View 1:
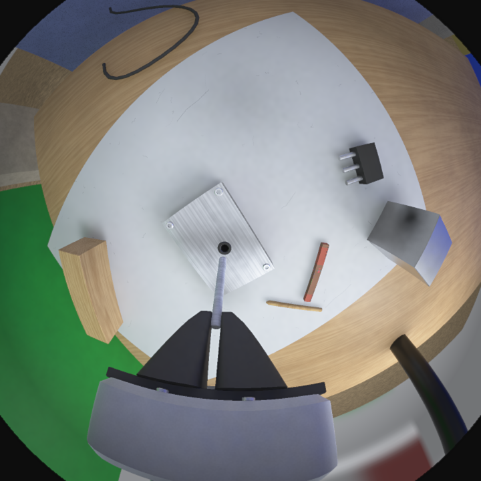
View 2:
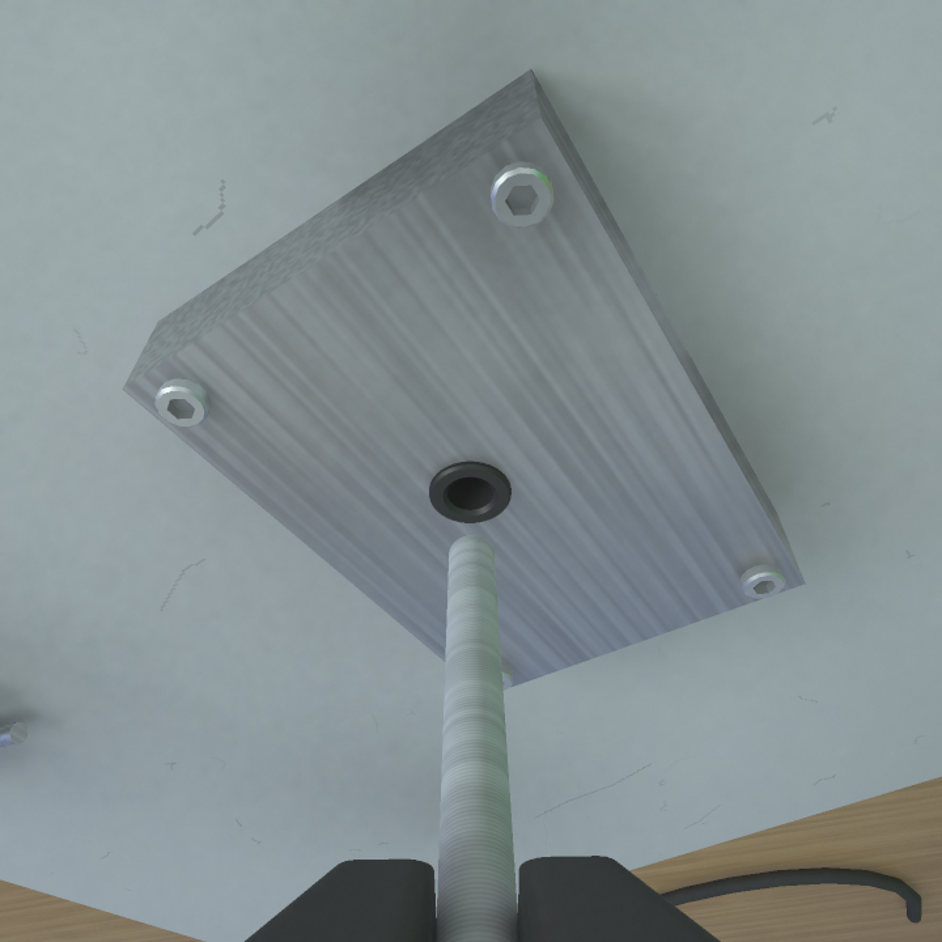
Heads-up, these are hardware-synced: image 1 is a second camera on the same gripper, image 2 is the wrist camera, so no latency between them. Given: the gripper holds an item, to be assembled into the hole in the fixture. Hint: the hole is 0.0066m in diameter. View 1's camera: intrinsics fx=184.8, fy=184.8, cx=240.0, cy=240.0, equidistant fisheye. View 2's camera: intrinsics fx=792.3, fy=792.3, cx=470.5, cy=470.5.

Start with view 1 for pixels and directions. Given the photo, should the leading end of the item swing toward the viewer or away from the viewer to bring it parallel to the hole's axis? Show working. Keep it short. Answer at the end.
If it were straight, the item would be seen about 24° from end-on
It's seen about 42° from end-on
Its rear end leans 42 - 24 = 18° away from the viewer, so its leading end points toward the viewer
Answer: Away
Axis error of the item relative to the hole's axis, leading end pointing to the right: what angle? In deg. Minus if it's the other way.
-3
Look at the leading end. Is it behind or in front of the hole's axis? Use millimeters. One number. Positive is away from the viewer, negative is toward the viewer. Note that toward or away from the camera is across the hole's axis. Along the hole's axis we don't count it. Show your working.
View 1: leading end at (223, 259), hole at (224, 248)
View 2: leading end at (471, 553), hole at (470, 496)
Let g be the gap along the axis, d the offset away from view 1's camera, and s the offset to the right in view 1
s ≈ 0.6 mm
In view 1 it looks 8.2 mm out along the axis: 0.36 g + 0.93 d - 0.01 s = 8.2
In view 2 it looks 7.2 mm out along the axis: 0.7 g - 0.69 d - 0.15 s = 7.2
Solving: g = 13.8 mm, d = 3.5 mm
Answer: 3.5
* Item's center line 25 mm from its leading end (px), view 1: (220, 283)
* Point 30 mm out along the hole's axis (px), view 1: (221, 263)
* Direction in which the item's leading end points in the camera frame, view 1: [0.01, -0.58, 0.81]
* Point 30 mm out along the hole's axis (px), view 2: (471, 680)
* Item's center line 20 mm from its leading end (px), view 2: (473, 653)
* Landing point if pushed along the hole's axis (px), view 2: (470, 478)
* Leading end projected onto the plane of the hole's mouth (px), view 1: (224, 252)
